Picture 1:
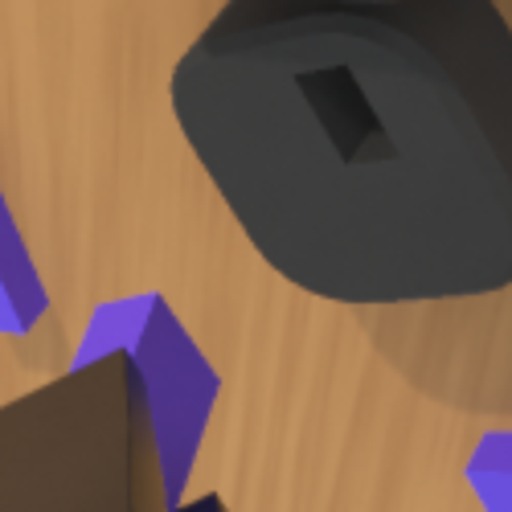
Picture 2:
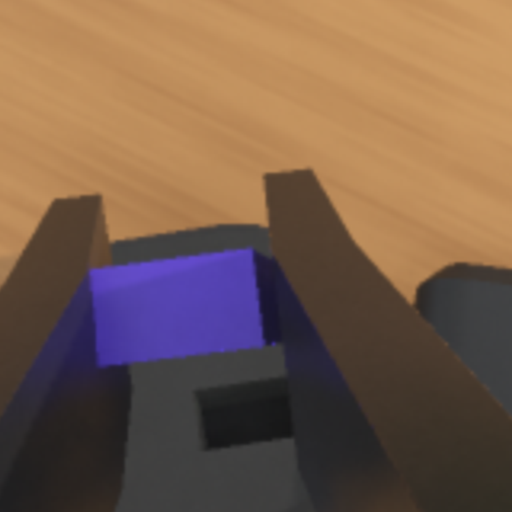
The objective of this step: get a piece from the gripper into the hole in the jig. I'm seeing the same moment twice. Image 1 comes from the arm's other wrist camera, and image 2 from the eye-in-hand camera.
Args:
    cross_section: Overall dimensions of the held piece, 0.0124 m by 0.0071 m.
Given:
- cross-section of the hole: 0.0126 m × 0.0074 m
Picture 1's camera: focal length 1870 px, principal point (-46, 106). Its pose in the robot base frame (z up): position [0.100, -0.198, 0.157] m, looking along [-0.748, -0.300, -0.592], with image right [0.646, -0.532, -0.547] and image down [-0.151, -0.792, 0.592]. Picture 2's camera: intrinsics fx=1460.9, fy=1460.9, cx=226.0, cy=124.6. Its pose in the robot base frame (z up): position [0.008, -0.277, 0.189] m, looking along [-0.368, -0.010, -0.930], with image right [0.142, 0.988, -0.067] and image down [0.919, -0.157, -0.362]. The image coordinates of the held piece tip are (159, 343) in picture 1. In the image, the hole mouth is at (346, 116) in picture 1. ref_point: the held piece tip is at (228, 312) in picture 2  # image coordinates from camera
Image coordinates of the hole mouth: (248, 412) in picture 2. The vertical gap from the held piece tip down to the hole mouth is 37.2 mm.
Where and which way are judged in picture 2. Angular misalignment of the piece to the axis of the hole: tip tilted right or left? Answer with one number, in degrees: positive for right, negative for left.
3.0

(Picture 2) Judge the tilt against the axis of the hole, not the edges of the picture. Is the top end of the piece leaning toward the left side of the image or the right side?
Left side

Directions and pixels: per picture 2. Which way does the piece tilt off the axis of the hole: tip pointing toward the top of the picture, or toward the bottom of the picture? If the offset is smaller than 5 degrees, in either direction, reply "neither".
Up

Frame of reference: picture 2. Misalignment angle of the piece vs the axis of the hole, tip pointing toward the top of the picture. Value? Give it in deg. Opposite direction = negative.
13.2

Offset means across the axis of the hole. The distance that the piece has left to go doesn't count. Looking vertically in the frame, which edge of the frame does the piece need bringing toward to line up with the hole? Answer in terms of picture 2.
The bottom edge

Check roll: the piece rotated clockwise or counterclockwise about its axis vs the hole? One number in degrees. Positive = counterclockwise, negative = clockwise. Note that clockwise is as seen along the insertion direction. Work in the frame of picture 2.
-2.2
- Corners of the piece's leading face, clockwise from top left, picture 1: (97, 305), (158, 291), (221, 381), (160, 393)
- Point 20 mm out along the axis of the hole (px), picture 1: (263, 232)
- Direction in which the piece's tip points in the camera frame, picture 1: [0.35, -0.61, 0.71]
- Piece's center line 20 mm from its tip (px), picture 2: (200, 310)
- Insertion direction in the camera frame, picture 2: [0.07, 0.36, 0.93]
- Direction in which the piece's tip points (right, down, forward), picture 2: [0.12, 0.14, 0.98]
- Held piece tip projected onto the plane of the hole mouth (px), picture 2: (248, 387)
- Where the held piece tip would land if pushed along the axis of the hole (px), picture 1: (323, 117)
